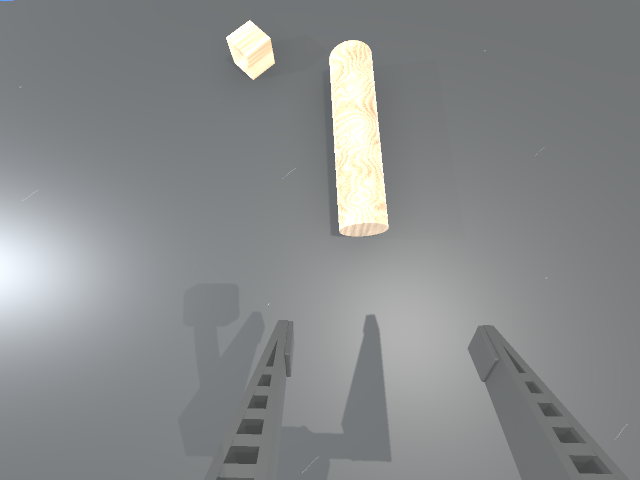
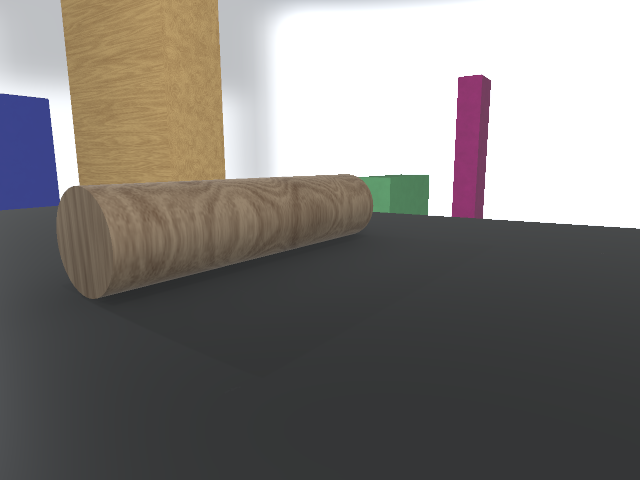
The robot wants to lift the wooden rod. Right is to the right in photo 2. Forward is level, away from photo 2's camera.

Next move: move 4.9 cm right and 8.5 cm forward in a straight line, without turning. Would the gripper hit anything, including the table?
No.
